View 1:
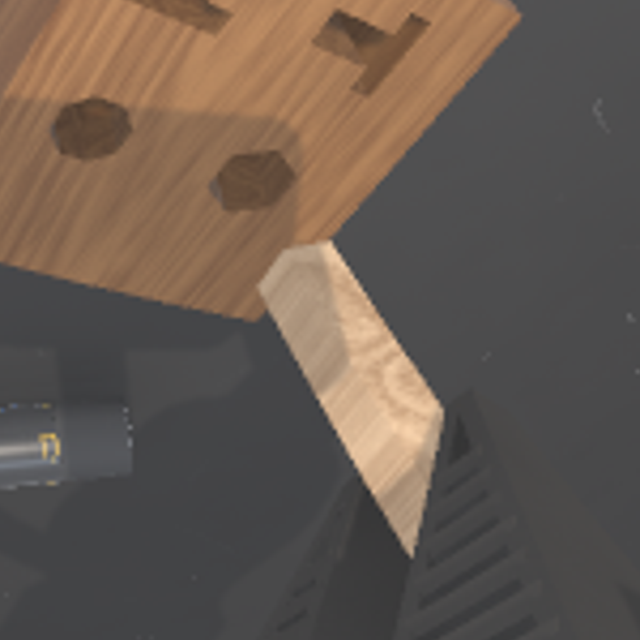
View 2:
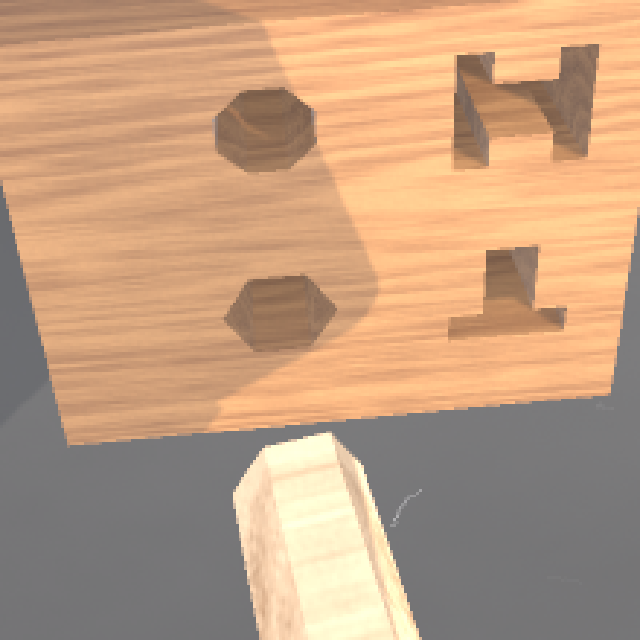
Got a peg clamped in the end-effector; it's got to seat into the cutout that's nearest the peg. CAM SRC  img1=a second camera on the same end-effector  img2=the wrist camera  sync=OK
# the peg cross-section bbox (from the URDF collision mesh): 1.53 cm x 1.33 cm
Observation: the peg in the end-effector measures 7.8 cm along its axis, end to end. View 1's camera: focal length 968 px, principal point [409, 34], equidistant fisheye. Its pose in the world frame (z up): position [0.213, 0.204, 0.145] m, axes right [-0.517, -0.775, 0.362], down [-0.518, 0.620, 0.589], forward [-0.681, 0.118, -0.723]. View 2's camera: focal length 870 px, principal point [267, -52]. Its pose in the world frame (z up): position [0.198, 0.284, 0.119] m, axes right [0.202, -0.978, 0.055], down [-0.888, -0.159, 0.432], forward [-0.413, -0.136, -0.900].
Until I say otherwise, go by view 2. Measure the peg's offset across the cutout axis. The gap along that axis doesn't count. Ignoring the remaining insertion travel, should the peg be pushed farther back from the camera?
No.

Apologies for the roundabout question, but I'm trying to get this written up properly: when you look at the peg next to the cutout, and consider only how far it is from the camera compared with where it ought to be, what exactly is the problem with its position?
It's too far from the camera

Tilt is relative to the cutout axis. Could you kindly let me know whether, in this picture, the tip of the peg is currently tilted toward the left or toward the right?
The tip is tilted toward the left.

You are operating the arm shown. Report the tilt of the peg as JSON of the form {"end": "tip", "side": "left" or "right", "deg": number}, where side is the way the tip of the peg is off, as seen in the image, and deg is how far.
{"end": "tip", "side": "left", "deg": 10}
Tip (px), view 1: [303, 278]
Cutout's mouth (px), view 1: [252, 182]
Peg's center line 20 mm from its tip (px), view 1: [357, 367]
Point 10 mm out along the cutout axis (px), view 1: [268, 225]
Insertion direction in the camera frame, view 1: [-0.36, -0.59, 0.72]
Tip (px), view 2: [297, 478]
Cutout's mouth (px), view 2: [280, 314]
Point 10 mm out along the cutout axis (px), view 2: [285, 379]
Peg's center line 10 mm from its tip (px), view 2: [321, 568]
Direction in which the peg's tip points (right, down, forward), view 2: [-0.22, -0.41, 0.89]
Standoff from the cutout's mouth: 21 mm
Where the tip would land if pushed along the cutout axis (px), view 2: [284, 330]
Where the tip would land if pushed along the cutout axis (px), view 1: [268, 185]

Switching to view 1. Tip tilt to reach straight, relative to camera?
7° toward the camera.
